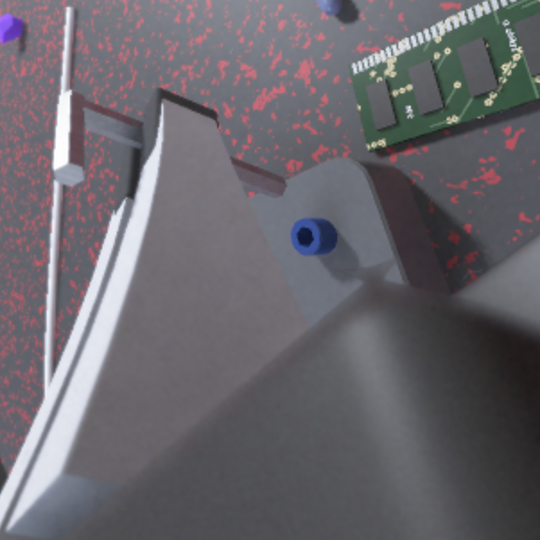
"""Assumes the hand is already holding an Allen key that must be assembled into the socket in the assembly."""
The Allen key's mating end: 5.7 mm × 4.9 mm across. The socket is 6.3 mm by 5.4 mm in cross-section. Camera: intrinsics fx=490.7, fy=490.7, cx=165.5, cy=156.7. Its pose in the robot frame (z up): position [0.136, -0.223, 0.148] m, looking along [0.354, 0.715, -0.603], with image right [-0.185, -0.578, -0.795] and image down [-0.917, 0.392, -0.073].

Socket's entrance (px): (305, 237)
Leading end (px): (280, 188)
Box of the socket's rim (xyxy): [296, 226, 313, 247]
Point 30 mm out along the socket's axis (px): (230, 240)
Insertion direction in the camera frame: [0.79, 0.07, 0.60]
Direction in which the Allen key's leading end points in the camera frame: [0.86, 0.31, 0.41]
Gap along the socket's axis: 21.8 mm
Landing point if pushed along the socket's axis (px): (331, 190)
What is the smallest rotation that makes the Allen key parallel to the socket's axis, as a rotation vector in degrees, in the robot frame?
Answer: [5, -17, 0]
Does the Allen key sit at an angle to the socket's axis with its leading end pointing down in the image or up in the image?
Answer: Down
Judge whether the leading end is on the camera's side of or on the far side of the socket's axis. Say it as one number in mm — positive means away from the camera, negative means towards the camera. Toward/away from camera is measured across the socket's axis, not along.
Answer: -9.4
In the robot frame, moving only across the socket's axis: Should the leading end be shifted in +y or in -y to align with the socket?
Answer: +y
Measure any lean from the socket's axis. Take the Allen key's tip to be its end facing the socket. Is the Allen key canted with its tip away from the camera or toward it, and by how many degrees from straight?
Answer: Tip toward the camera, 10°
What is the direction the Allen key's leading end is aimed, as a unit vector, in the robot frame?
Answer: [-0.30, -0.08, -0.95]
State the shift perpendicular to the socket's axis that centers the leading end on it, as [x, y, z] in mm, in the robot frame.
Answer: [-9.4, 12.9, 0.0]
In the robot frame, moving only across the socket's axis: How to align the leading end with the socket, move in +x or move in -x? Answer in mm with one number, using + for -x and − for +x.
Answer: 9.4
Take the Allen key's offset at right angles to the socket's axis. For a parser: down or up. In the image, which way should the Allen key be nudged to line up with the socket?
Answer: down
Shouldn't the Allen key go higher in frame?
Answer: No
